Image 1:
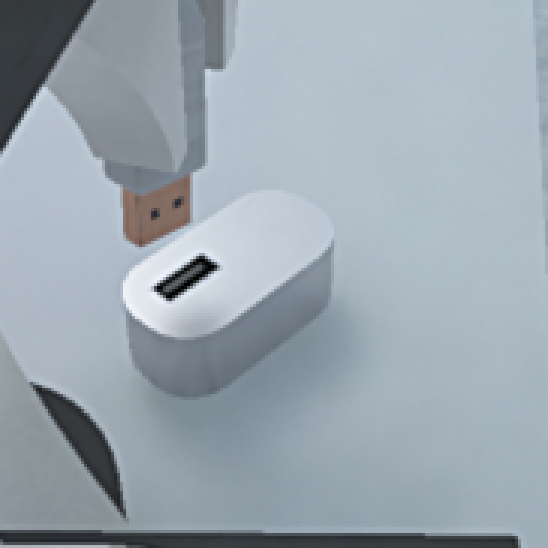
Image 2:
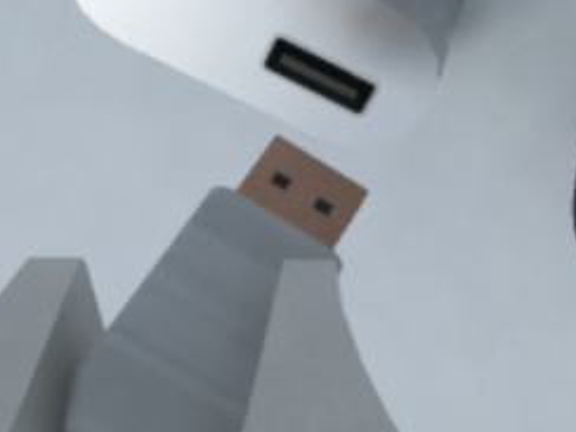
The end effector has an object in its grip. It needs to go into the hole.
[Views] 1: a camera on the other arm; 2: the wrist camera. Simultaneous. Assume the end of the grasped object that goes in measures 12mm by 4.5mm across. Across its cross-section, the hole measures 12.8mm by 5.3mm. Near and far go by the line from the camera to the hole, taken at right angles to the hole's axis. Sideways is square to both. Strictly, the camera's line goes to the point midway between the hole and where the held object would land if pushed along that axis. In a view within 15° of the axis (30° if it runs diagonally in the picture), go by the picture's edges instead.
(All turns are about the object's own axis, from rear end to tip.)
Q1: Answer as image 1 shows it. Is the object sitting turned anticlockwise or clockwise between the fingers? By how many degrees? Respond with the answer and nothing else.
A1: Clockwise, 27.2 deg

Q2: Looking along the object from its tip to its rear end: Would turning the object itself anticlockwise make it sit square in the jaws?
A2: No

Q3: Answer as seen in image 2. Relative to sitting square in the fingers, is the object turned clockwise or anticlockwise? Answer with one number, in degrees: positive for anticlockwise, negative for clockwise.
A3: -27.2

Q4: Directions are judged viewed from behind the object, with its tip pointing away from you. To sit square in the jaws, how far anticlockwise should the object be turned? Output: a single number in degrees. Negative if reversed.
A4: 27.2
